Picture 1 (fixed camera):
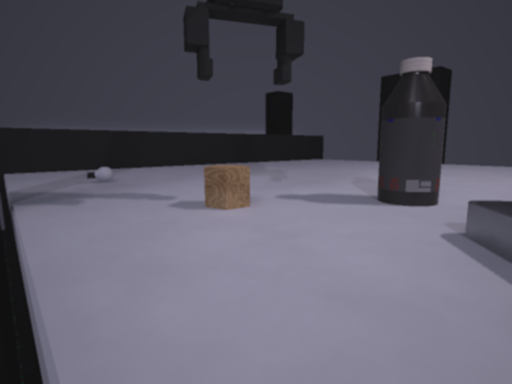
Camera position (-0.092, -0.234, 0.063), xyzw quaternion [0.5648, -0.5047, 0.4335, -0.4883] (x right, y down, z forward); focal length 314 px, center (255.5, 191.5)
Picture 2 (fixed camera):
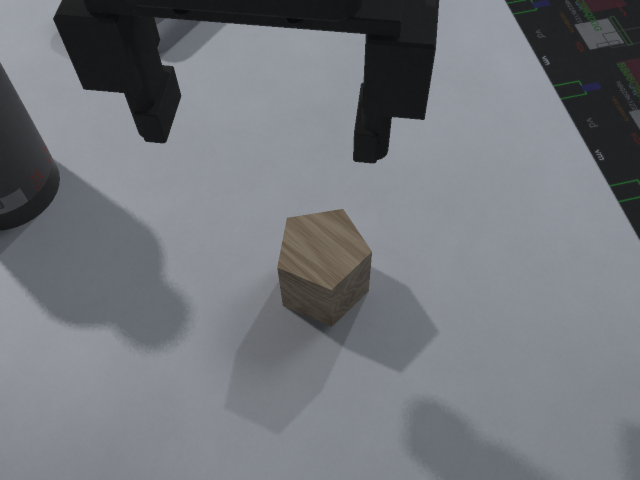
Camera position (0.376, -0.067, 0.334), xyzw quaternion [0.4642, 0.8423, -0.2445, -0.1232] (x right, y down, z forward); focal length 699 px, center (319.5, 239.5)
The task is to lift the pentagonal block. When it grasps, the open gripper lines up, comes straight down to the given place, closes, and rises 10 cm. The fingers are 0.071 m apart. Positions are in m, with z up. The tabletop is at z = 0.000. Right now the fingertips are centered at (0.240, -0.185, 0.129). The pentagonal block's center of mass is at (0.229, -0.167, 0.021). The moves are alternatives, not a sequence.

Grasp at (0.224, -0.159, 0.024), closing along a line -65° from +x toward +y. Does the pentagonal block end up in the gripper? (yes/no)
yes

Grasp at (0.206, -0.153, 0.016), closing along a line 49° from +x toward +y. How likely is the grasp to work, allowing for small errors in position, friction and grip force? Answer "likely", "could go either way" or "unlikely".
could go either way

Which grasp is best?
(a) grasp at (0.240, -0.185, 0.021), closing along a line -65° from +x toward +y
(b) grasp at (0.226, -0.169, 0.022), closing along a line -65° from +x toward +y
(b)

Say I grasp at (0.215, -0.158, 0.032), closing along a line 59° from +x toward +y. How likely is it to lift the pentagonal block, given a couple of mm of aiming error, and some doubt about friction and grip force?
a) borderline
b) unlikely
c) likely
c

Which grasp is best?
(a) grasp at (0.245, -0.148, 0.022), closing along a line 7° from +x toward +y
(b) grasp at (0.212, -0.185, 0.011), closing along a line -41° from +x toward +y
(b)

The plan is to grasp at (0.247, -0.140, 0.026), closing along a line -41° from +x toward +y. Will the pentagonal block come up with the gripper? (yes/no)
no

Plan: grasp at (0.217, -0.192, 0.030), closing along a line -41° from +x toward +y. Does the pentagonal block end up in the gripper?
Yes.

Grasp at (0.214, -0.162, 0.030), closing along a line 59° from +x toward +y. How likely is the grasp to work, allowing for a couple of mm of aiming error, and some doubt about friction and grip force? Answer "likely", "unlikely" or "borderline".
likely

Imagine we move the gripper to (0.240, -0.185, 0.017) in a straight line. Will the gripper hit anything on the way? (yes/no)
yes

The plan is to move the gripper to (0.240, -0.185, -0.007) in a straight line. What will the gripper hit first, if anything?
The pentagonal block

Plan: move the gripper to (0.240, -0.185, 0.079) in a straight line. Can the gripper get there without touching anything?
Yes.

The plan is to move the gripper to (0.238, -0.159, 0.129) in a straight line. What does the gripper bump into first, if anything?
Nothing
